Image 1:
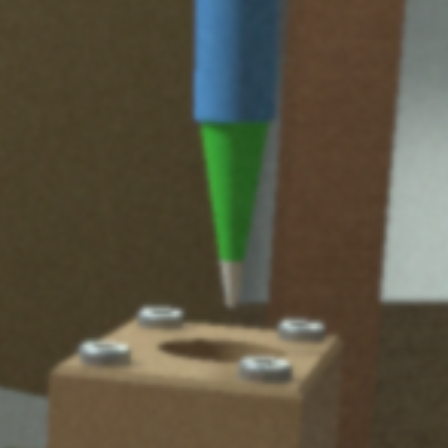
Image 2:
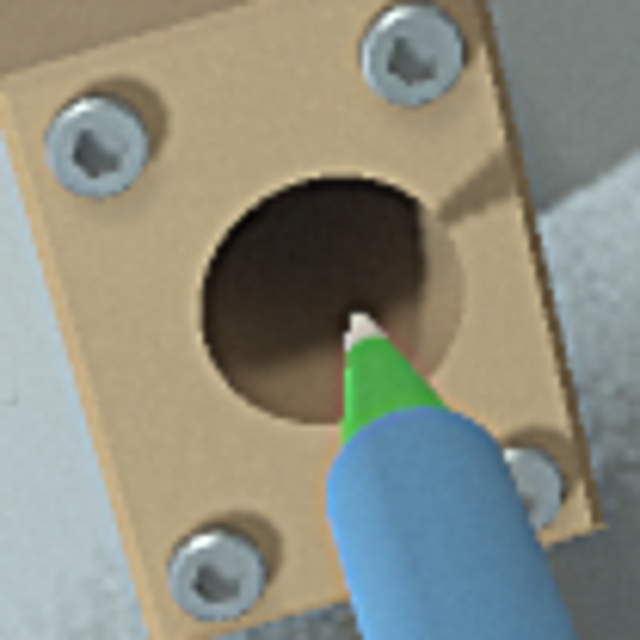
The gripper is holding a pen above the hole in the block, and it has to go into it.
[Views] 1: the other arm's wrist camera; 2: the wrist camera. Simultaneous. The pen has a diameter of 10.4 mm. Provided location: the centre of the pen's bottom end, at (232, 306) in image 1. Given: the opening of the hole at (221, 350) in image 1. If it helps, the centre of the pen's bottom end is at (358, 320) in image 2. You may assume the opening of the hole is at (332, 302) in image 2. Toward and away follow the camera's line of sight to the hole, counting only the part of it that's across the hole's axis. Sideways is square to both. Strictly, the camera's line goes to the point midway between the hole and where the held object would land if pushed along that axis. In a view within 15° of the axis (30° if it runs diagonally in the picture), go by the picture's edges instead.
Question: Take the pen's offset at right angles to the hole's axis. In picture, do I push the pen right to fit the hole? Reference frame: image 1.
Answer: No
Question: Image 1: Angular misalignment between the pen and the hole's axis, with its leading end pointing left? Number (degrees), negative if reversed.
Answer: -3
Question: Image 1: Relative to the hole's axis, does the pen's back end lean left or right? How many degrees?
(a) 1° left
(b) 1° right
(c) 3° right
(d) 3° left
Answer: d
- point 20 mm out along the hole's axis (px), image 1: (231, 199)
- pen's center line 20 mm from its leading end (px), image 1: (234, 154)
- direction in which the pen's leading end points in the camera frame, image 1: [0.00, 0.98, 0.19]
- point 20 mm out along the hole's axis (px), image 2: (389, 423)
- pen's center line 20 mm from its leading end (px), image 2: (406, 457)
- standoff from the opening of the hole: 6 mm
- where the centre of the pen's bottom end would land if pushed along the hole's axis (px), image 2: (342, 286)
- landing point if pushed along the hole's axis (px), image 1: (229, 350)
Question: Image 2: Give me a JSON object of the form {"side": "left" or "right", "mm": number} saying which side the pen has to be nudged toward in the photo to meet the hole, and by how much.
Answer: {"side": "left", "mm": 1}
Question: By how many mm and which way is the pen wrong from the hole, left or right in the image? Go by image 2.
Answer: 1 mm right
